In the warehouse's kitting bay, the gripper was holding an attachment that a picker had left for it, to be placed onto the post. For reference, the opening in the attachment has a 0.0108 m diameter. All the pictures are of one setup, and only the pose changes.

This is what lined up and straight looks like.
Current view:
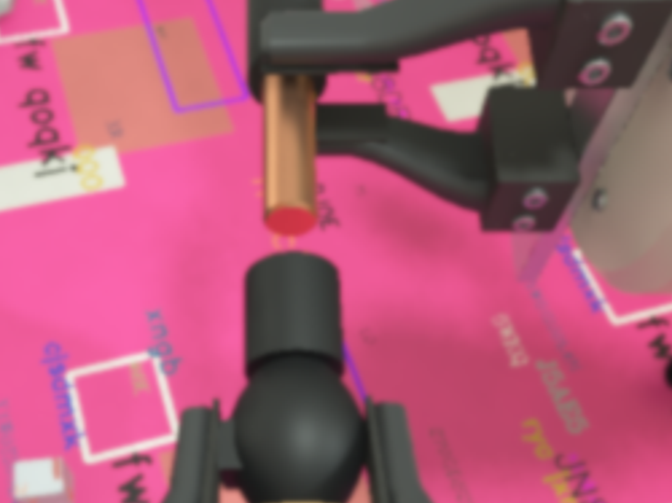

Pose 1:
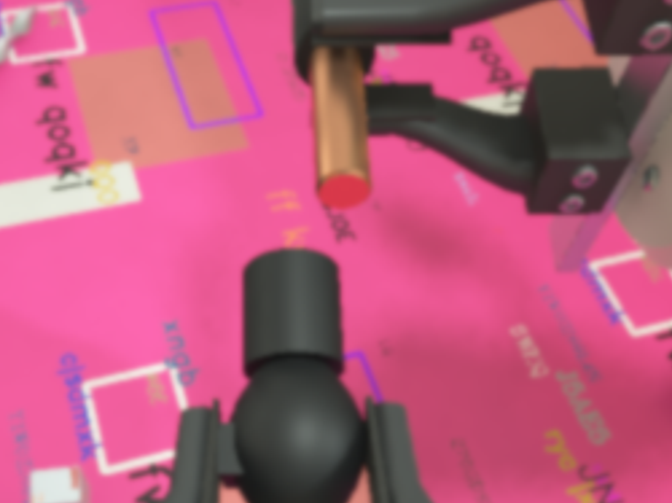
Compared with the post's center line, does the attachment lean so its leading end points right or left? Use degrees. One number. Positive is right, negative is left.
0

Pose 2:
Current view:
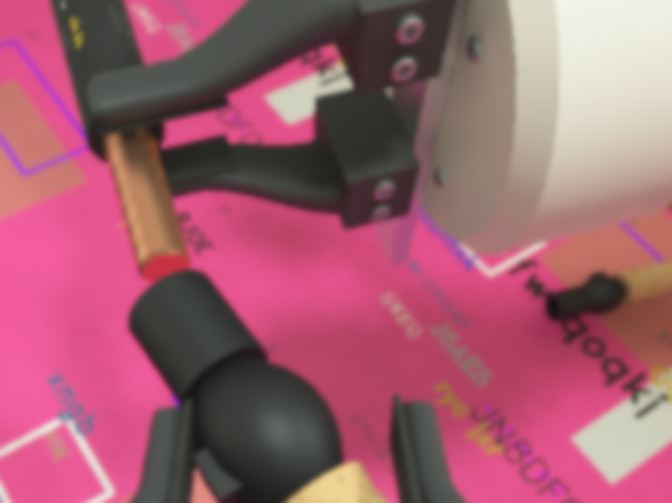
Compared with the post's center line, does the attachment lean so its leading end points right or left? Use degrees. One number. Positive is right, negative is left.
-17

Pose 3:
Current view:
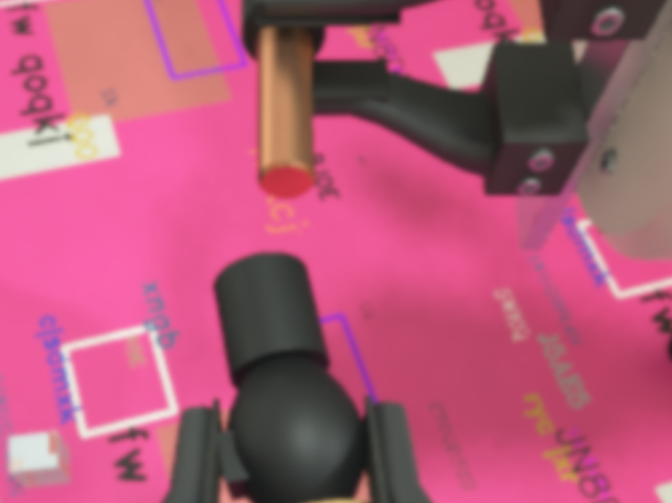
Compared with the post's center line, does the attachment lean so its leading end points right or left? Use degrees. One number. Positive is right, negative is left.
-10

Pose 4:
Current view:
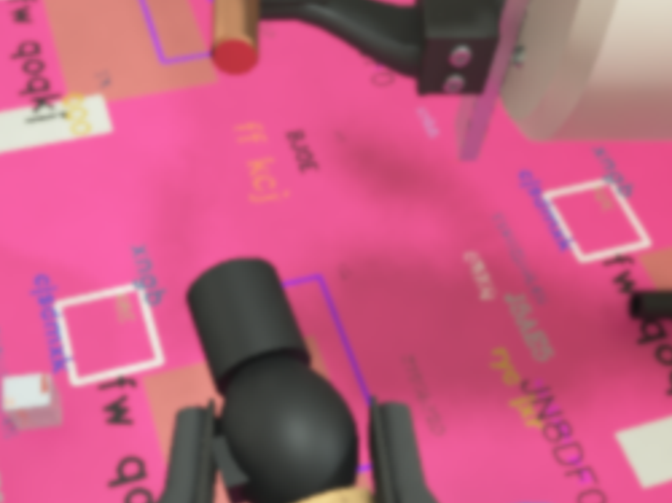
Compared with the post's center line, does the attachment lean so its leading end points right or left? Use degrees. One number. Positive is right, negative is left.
-18

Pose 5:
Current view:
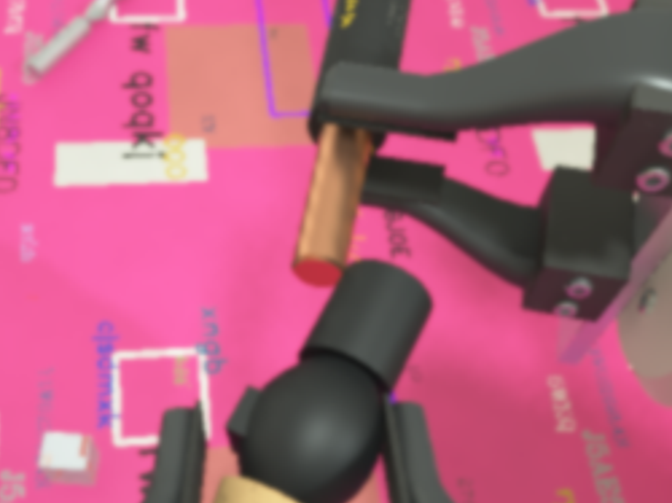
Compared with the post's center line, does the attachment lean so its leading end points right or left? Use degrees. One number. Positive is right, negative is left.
16

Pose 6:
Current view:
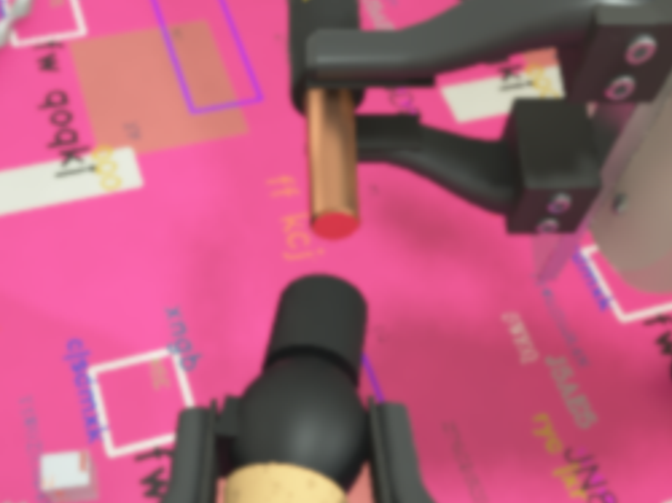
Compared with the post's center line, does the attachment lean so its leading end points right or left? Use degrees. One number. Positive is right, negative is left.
9

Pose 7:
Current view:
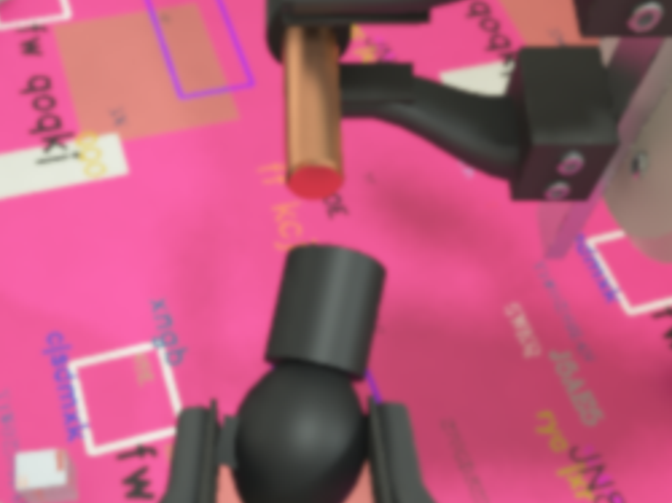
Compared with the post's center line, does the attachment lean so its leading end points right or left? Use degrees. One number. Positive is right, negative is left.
14
